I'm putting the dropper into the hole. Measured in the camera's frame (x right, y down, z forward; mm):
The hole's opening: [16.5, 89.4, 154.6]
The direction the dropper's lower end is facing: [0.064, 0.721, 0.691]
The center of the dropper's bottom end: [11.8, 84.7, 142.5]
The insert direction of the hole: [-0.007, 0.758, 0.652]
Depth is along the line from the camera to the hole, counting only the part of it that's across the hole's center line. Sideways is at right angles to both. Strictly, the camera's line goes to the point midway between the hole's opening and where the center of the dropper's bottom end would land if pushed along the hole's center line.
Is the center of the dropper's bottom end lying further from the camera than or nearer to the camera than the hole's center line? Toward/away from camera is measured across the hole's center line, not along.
nearer

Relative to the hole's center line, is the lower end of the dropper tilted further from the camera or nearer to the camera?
further

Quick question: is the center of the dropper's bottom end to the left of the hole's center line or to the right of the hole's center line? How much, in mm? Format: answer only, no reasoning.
left, 3 mm

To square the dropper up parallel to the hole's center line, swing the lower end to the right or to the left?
left
